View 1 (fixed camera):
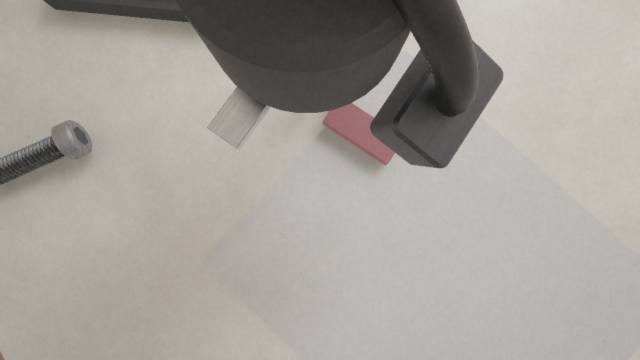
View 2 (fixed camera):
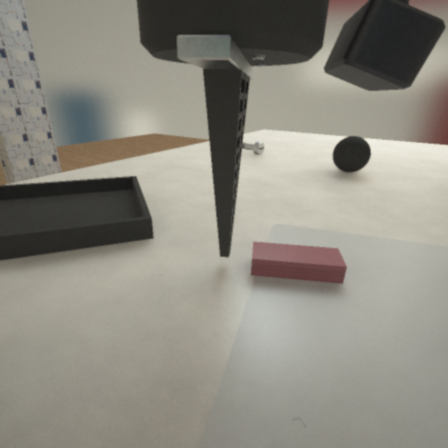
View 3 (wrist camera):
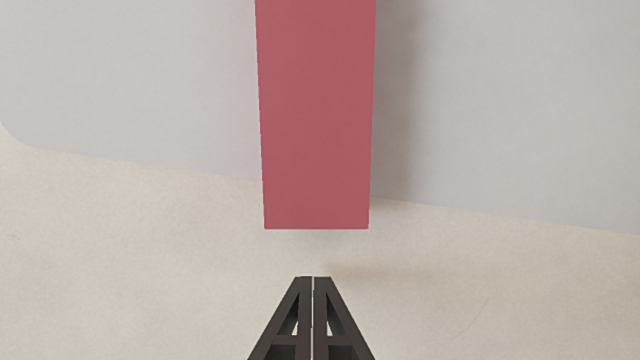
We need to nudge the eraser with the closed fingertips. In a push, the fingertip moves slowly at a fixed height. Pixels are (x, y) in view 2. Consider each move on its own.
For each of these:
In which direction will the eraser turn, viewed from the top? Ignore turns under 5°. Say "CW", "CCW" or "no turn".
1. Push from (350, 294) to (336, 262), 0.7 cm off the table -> CCW
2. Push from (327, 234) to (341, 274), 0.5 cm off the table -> CW
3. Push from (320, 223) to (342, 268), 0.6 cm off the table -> CW
